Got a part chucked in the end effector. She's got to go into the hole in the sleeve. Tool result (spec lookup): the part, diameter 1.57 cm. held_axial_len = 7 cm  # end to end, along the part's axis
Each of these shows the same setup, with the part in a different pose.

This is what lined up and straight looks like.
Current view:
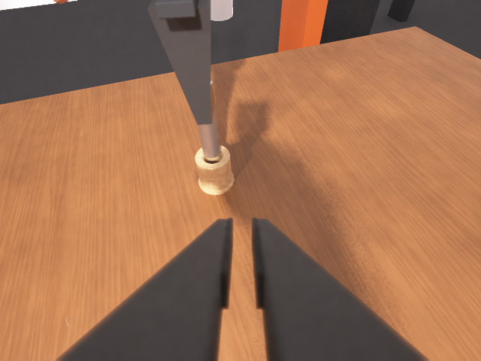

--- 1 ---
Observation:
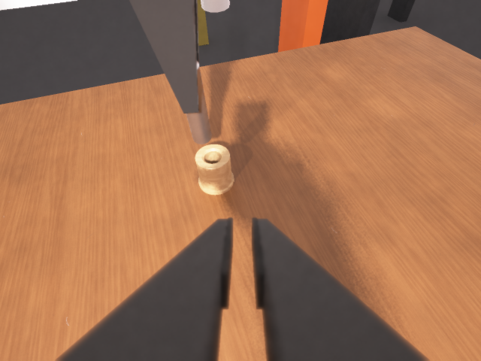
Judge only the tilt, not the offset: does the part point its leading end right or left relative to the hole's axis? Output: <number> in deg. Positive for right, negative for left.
+1
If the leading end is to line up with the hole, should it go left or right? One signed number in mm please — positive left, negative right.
-6
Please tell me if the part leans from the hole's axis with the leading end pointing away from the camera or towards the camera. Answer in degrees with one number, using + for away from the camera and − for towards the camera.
+9
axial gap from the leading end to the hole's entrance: 21 mm

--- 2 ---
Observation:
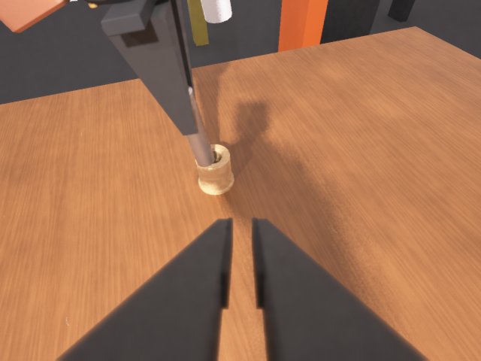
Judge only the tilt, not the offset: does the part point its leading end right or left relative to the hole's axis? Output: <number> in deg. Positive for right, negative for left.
+7
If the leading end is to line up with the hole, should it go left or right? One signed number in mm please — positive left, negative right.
-6
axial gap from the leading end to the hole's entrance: 2 mm

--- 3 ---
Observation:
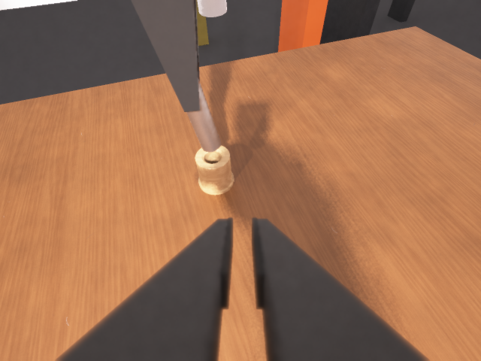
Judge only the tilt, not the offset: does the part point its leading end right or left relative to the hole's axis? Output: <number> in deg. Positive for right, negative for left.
+10
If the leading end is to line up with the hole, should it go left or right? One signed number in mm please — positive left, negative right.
+1
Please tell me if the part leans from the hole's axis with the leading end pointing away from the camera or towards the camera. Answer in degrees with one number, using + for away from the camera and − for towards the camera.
-4
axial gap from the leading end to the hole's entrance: 25 mm

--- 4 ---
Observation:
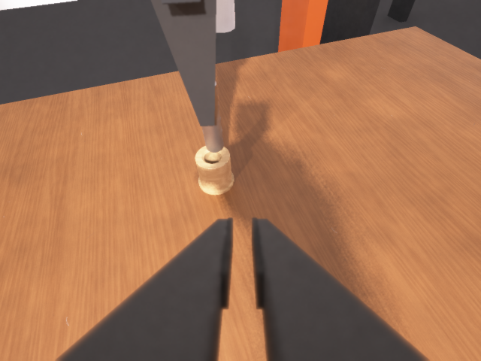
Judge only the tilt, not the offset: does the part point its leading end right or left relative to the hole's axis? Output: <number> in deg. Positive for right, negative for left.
+1
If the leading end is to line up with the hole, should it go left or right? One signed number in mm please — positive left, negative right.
+3
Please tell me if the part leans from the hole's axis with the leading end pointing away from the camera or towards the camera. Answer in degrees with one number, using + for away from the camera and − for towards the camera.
+9
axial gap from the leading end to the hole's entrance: 7 mm

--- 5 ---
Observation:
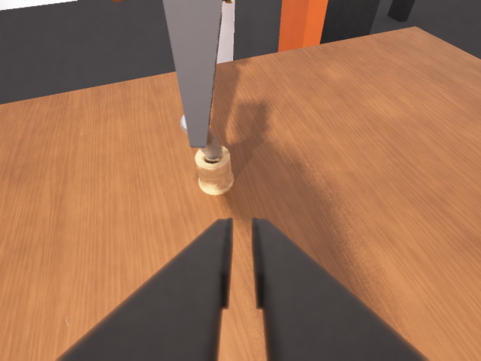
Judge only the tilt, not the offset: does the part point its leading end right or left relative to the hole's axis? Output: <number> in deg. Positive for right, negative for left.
+9
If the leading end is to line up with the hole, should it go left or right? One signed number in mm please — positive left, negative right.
+2
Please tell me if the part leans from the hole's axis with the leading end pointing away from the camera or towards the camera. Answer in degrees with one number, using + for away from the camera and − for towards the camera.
+29
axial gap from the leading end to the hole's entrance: 4 mm

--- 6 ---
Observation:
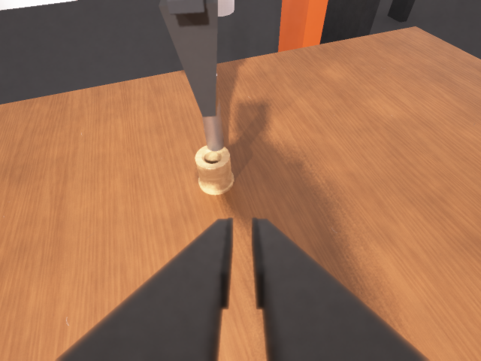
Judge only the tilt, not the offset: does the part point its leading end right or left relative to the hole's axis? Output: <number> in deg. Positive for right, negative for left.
0
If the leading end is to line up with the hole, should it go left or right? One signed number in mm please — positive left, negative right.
+4
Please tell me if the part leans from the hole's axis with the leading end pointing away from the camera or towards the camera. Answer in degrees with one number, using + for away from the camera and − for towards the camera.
-3
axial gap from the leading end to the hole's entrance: 2 mm

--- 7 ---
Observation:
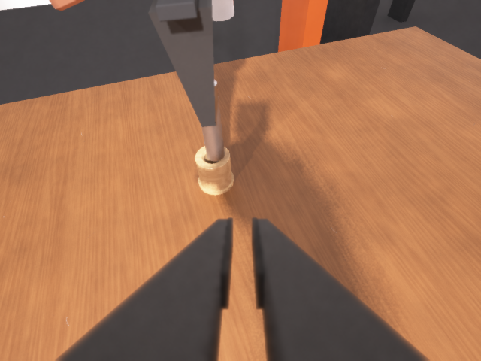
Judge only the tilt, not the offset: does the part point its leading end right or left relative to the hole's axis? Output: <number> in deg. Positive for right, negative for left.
0
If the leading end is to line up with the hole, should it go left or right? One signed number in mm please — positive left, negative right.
+3
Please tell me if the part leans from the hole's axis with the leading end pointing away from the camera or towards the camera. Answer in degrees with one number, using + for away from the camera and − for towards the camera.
-2
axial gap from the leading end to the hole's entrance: 3 mm
